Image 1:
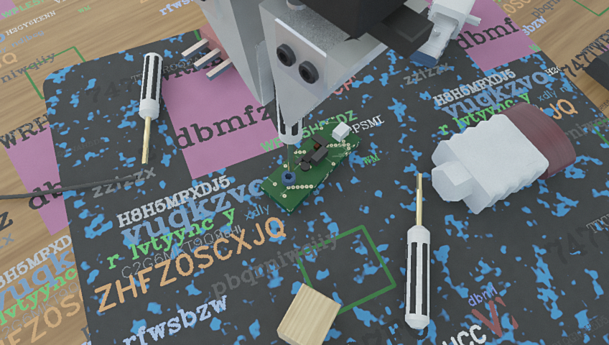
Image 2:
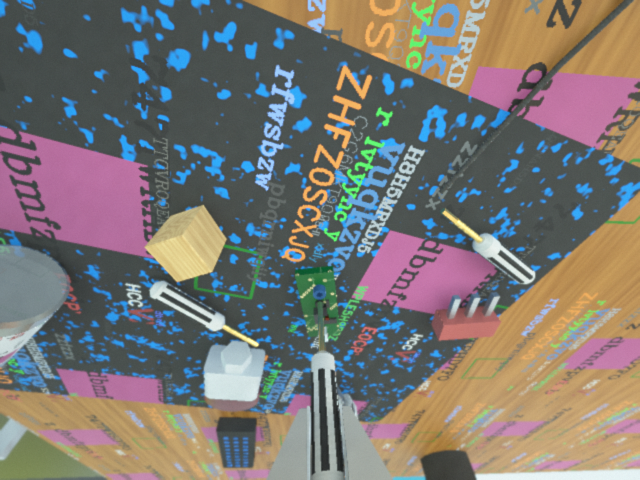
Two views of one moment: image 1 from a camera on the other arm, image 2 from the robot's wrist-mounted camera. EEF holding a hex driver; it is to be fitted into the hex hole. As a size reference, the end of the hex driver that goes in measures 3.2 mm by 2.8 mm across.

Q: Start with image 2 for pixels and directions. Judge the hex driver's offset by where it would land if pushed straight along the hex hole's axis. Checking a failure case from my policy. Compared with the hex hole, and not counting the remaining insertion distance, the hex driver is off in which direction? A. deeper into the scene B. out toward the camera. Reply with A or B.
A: A
